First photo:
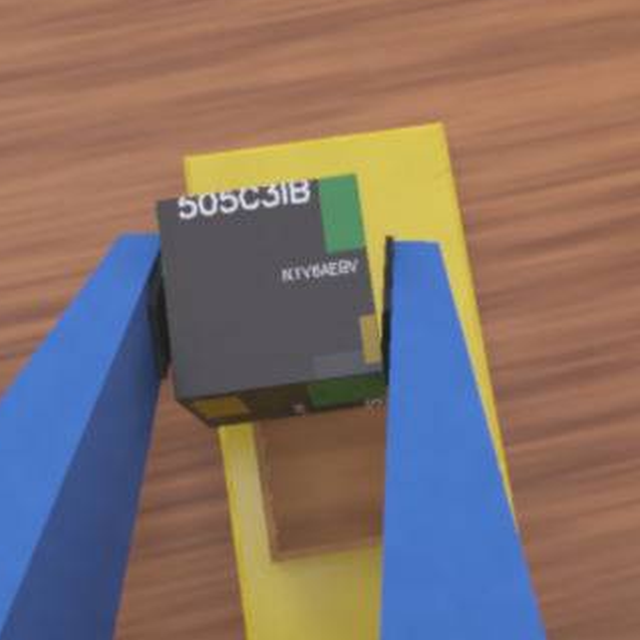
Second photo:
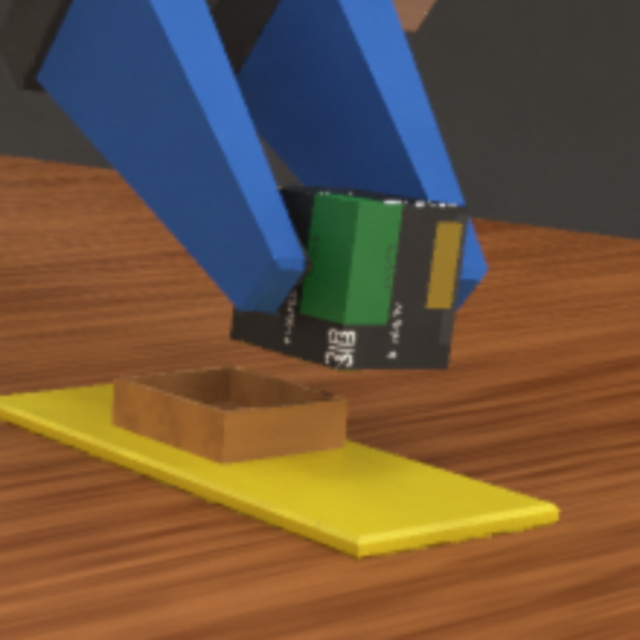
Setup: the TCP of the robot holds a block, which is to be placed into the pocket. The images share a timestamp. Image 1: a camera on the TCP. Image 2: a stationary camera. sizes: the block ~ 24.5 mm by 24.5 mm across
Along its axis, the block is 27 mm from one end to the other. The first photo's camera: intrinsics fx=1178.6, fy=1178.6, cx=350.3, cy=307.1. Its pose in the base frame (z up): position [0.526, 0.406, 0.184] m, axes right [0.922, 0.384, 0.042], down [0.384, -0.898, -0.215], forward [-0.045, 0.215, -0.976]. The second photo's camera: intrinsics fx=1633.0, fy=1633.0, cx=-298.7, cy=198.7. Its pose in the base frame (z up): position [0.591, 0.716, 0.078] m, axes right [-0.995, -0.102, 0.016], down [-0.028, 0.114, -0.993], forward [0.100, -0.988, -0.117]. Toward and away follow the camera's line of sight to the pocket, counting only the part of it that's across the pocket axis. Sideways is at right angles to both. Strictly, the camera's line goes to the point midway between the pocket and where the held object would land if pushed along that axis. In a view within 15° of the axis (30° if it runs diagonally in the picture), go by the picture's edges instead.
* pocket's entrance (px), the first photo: (352, 450)
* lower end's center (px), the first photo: (287, 330)
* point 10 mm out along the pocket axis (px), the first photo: (355, 443)
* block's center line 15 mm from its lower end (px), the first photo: (277, 307)
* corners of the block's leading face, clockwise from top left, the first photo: (192, 259), (361, 235), (385, 404), (210, 428)
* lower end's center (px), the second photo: (336, 354)
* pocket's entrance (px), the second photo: (228, 388)
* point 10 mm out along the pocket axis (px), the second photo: (231, 332)
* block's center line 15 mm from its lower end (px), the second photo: (347, 266)
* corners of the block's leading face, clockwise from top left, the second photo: (229, 339), (335, 339), (447, 369), (337, 370)
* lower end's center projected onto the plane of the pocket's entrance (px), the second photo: (333, 406)
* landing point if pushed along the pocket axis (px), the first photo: (287, 342)
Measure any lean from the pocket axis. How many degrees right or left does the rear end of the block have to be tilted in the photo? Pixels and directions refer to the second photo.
4° left.
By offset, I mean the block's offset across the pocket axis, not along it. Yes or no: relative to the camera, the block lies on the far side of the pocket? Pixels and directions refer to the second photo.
No
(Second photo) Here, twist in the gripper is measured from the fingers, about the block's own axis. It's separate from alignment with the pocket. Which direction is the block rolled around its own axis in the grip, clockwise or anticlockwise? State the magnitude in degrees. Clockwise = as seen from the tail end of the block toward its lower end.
anticlockwise, 10°
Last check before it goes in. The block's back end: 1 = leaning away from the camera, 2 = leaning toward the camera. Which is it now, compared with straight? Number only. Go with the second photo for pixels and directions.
1
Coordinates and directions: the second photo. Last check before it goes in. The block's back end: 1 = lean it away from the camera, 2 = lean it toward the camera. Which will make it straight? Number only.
2
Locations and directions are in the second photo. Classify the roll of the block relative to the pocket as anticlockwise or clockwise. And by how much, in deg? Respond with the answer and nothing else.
clockwise, 1°
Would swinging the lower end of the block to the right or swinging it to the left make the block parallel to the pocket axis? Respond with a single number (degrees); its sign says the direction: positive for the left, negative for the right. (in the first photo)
4
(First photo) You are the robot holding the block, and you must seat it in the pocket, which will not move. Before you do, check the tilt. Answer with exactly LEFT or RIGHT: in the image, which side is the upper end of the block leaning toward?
LEFT
